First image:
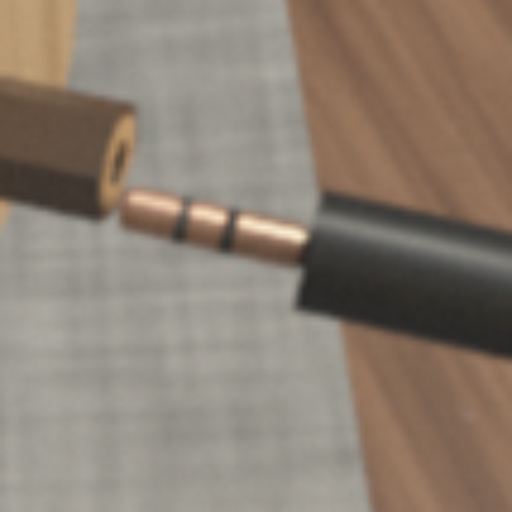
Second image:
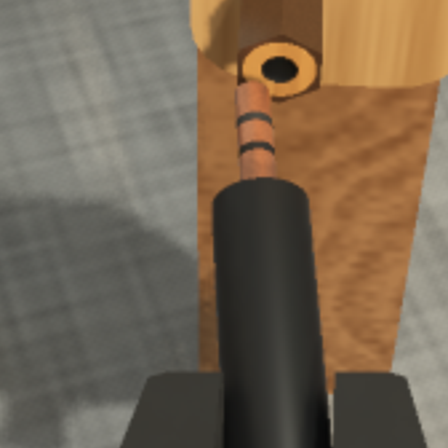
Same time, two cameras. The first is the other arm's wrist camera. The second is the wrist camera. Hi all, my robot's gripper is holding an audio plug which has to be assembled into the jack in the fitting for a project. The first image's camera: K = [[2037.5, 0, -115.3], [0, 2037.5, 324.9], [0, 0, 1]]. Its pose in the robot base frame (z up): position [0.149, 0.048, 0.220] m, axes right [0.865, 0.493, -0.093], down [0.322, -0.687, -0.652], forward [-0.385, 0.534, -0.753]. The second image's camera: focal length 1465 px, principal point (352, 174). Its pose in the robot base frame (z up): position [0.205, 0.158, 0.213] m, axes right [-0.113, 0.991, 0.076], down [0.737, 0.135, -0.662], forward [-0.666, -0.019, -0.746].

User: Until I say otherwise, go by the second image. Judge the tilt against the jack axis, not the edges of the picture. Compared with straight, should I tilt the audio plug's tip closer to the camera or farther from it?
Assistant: Farther from the camera.
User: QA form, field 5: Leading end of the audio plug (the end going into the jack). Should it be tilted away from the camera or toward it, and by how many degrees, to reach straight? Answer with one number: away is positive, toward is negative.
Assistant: 6°
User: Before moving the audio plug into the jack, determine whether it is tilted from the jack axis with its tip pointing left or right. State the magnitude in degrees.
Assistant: 5° left
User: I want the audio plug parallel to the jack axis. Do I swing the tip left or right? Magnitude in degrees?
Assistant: 5° right
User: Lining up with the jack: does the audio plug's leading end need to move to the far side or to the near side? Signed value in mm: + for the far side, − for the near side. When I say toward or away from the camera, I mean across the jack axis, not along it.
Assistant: -1.7
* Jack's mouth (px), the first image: (118, 163)
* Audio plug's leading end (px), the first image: (122, 206)
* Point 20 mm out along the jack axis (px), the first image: (382, 221)
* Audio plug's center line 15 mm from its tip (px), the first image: (320, 252)
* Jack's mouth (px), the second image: (279, 69)
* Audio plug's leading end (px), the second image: (251, 88)
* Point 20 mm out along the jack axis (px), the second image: (274, 225)
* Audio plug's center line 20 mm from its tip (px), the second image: (264, 259)
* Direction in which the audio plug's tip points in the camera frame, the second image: [-0.10, -0.82, 0.57]
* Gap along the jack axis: 1.2 mm
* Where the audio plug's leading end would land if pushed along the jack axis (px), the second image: (252, 80)
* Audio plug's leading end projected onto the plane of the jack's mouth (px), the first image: (107, 203)
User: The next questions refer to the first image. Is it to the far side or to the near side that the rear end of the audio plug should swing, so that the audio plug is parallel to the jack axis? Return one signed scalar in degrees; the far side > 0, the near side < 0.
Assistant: -8
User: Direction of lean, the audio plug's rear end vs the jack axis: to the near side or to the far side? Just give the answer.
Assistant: Far side
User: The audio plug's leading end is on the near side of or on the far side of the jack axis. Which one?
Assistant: Near side
